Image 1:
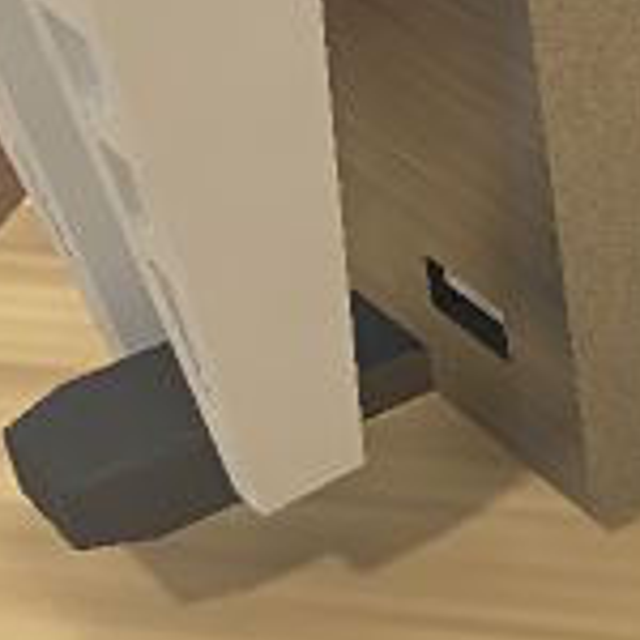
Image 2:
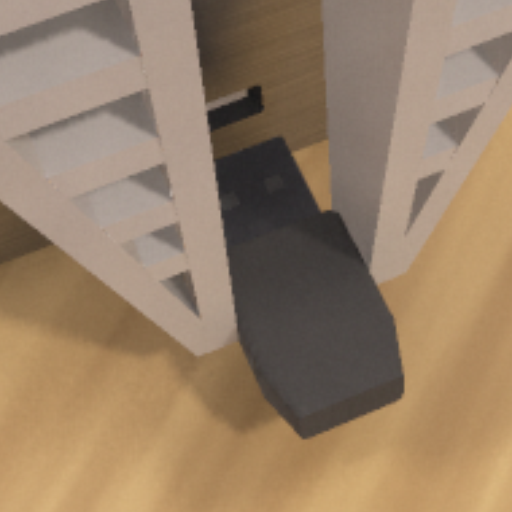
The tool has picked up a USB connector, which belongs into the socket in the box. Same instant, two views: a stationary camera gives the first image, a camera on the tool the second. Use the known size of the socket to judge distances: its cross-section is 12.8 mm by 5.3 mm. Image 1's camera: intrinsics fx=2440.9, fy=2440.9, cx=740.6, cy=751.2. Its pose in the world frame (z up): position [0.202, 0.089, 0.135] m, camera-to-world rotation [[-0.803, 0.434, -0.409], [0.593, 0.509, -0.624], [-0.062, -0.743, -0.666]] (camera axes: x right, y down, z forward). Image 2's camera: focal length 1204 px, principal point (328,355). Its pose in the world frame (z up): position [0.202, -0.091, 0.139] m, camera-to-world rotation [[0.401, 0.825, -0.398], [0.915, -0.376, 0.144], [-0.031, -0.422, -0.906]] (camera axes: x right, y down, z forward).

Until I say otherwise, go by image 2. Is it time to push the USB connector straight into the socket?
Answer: Yes. It's lined up and straight, so slide it straight in.
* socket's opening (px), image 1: (466,308)
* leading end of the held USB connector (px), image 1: (396,339)
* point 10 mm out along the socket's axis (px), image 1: (364,352)
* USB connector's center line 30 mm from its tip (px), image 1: (66,478)
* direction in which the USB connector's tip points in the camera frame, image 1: [0.80, -0.43, 0.41]
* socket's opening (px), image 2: (210,117)
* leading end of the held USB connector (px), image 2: (233,163)
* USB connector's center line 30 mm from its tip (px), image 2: (343,389)
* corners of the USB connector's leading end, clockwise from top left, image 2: (180,171), (282,133), (284,156), (186,194)
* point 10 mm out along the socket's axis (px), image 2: (243,184)
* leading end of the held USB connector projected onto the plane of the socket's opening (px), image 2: (211,117)
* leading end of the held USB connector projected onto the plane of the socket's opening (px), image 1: (467,308)
